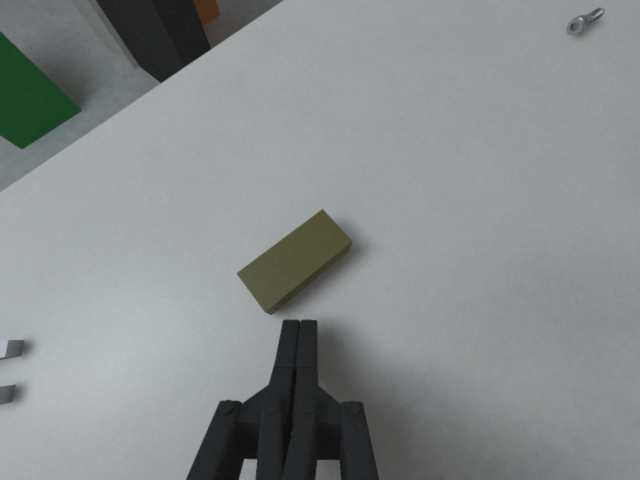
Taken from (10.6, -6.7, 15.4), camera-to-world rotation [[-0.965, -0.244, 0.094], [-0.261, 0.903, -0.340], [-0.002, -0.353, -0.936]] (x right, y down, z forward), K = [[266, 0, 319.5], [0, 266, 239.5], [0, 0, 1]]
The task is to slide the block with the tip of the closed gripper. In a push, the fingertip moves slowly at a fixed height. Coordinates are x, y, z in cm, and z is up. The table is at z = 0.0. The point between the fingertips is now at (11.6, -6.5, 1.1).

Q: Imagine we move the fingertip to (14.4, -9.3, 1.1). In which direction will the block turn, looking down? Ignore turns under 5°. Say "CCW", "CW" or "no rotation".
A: CW

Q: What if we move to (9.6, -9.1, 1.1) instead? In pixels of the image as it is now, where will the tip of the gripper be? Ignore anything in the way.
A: (352, 298)
